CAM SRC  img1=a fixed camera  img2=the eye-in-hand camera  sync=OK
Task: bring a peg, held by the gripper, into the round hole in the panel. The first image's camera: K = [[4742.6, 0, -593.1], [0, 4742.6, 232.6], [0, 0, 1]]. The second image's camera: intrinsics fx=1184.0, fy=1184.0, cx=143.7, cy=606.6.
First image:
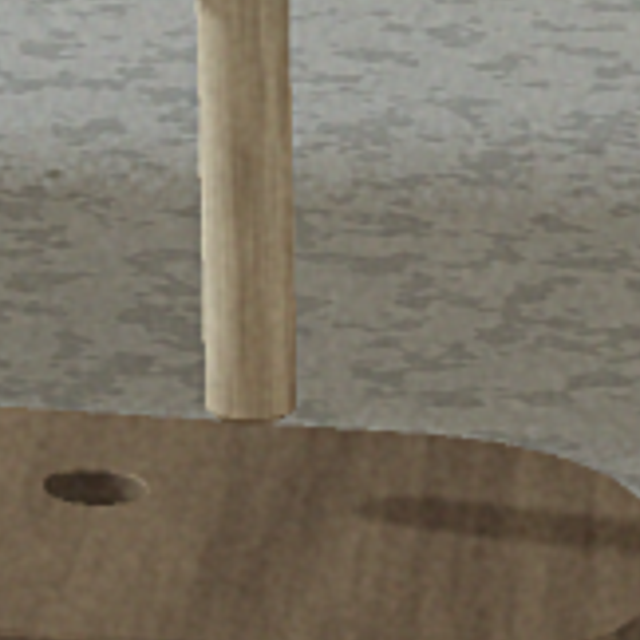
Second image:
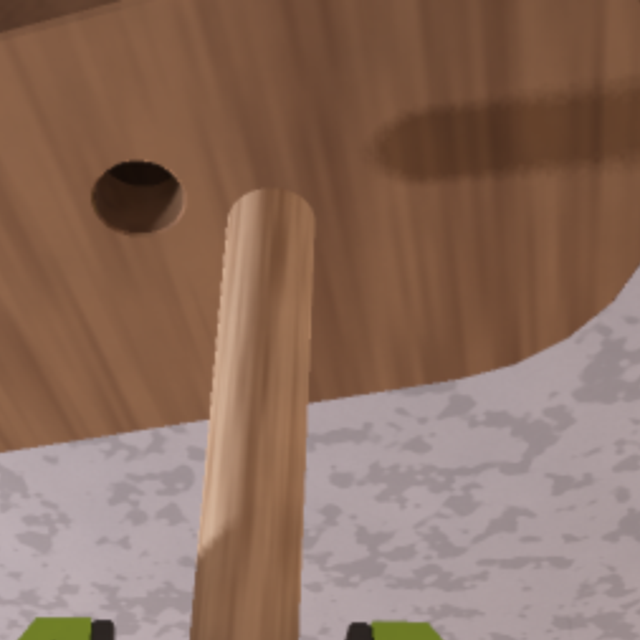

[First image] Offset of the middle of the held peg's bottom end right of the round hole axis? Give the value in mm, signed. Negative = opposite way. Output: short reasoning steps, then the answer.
Leading end at (251, 412), round hole at (95, 486)
Gap along the axis ≈ 6.4 mm
Pushed straight in, it lands at (248, 492)
Its miss has a component of 153.1 px right
Scale that way ≈ 13.5 px/mm
Offset = 153.1 / 13.5 = 11.3 mm
Final answer: 11.3
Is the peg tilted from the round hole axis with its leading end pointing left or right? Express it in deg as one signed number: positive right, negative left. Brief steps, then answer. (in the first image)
Leading end at (251, 412)
30 mm back along its center line: (243, 21)
If it were straight, that would be at (266, 23)
The difference has a component of 22.6 px left
At about 13.98 px/mm, that's 22.6 / 13.98 = 1.6 mm
Its tail end leans asin(1.6 / 30) = 3° that way, so its leading end points right
Final answer: 3
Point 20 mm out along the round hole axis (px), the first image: (102, 233)
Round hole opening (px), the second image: (138, 199)
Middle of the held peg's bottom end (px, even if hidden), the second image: (271, 217)
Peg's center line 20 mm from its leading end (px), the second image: (258, 418)
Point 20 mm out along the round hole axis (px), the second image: (127, 383)
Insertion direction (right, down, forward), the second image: [0.04, -0.86, 0.51]
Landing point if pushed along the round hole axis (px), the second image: (270, 162)
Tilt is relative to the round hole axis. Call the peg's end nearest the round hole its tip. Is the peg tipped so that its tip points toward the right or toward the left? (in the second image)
Its tip points toward the right.
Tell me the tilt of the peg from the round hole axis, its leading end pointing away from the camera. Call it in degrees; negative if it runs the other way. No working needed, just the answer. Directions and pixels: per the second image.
0
